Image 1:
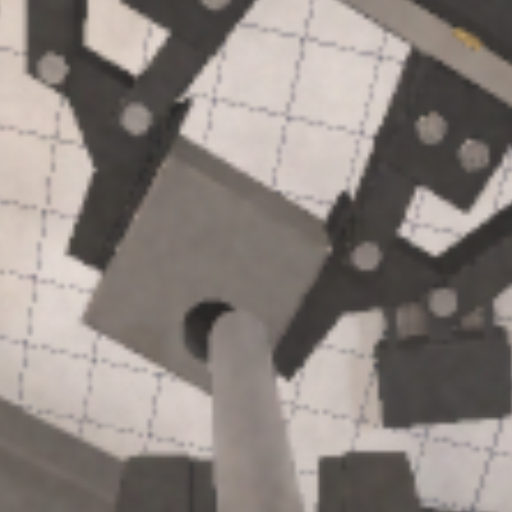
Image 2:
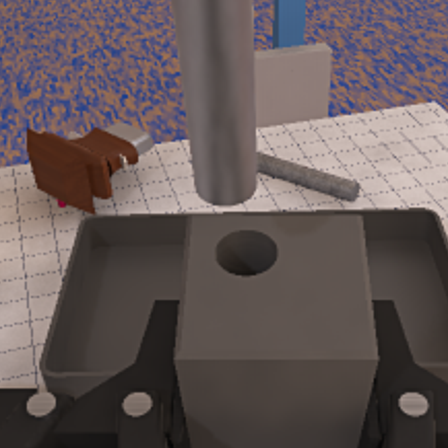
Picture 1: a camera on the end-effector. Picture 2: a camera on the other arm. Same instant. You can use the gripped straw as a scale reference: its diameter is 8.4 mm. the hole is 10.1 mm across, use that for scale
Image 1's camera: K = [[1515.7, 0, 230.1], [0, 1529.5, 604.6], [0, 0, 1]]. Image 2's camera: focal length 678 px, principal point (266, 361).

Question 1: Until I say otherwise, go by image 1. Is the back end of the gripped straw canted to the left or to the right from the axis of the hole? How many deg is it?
Right, 1°
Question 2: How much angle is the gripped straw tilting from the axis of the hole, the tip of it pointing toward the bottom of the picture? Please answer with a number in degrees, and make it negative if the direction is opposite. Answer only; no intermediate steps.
+2
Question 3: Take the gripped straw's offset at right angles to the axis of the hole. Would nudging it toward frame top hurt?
Yes
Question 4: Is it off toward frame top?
Yes
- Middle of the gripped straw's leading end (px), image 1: (238, 338)
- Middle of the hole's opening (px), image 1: (212, 331)
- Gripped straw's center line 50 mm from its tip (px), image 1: (248, 418)
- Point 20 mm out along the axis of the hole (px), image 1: (210, 360)
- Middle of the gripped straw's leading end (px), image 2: (226, 183)
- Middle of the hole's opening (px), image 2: (246, 252)
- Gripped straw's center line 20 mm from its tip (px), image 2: (215, 45)
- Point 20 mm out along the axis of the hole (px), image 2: (242, 148)
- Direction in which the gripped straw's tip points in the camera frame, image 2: [0.01, 0.53, 0.85]
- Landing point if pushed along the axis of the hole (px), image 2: (231, 273)
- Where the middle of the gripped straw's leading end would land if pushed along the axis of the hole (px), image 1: (238, 313)
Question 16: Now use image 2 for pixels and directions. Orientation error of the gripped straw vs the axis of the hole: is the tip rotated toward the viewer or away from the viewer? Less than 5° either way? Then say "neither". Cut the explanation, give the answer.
neither
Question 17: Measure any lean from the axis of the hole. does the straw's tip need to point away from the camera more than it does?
no
